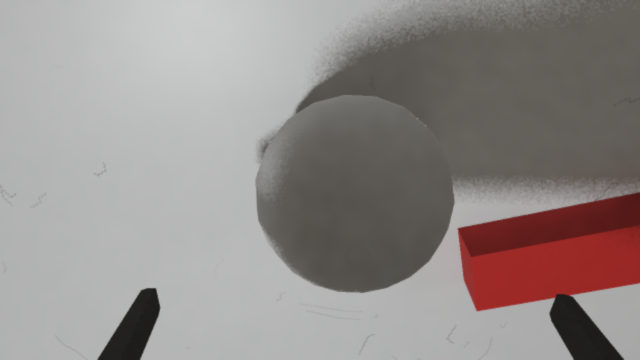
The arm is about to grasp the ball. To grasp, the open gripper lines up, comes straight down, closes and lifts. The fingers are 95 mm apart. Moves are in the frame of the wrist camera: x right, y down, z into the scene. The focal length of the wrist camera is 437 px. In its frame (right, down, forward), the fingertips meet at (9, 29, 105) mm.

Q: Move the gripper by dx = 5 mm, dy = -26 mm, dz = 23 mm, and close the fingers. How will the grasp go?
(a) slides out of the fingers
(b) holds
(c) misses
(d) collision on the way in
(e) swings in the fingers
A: b
